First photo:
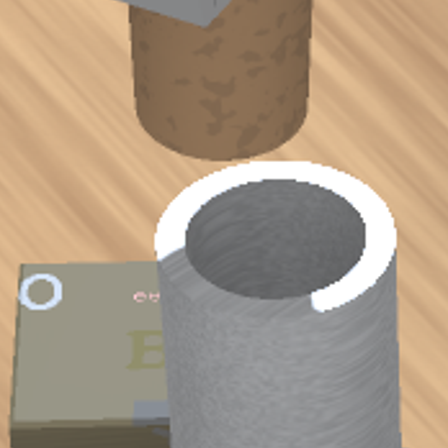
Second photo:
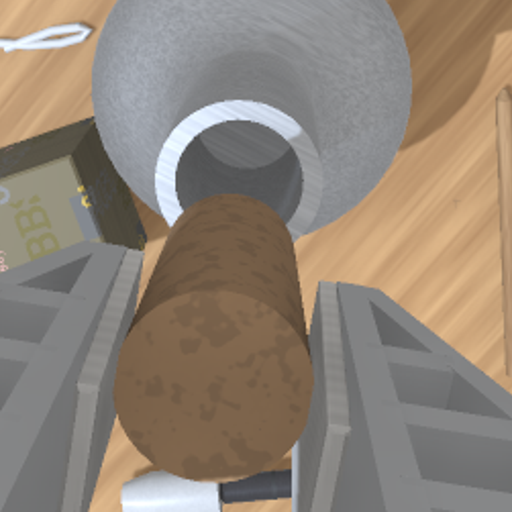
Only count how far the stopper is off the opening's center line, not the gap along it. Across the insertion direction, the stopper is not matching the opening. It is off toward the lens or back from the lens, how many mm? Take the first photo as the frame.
Back from the lens, 2.4 mm.
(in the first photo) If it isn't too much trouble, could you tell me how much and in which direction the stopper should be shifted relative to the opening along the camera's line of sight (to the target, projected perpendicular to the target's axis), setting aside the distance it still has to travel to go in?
2.4 mm toward the camera
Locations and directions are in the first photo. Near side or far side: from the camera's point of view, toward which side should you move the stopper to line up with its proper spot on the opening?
Near side
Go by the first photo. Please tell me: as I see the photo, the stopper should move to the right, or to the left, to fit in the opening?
To the right
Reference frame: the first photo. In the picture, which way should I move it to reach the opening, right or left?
right
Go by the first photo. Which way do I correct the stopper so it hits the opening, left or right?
right
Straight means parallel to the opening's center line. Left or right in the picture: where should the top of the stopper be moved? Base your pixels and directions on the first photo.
Left
